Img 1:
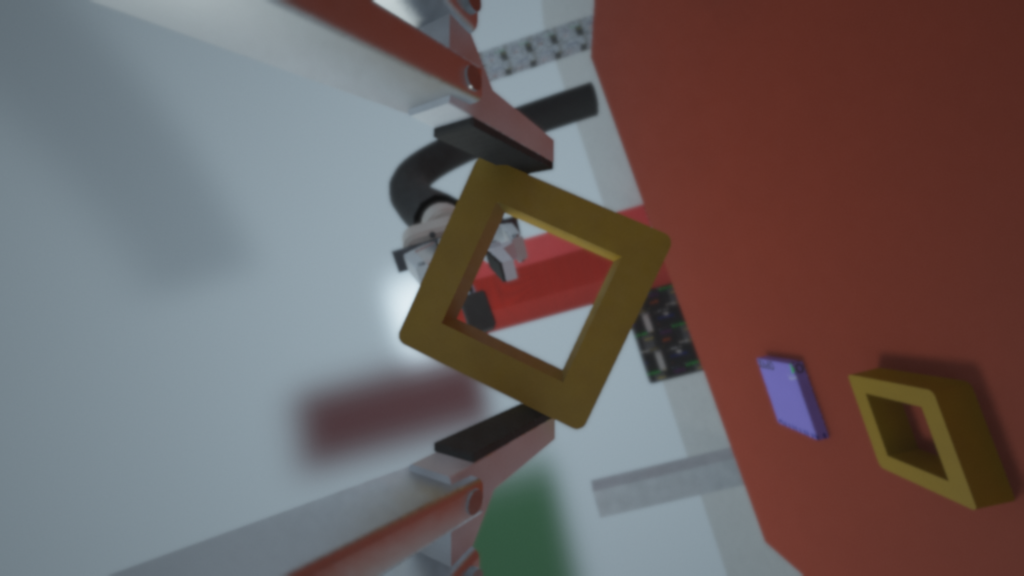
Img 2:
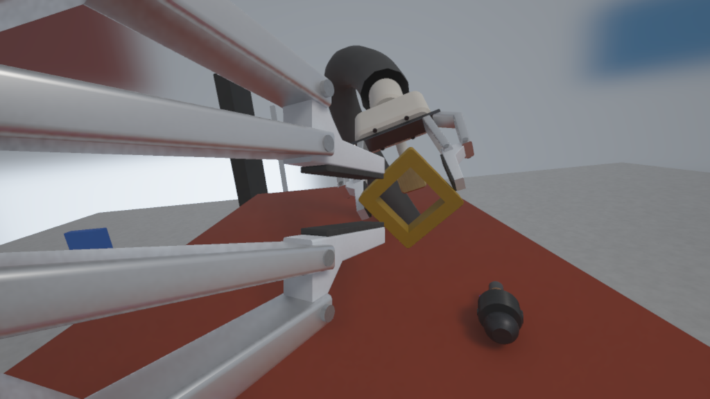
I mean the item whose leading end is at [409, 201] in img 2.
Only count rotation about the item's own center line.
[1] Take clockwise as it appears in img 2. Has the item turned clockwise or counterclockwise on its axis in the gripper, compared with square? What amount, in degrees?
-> Counterclockwise, 25°
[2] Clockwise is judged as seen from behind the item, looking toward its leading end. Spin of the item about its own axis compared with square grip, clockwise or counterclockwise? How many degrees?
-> Clockwise, 25°
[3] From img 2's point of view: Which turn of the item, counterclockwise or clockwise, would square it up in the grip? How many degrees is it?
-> Clockwise, 25°
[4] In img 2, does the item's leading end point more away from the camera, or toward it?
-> Toward
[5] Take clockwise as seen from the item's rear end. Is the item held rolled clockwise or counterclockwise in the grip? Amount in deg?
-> Clockwise, 25°
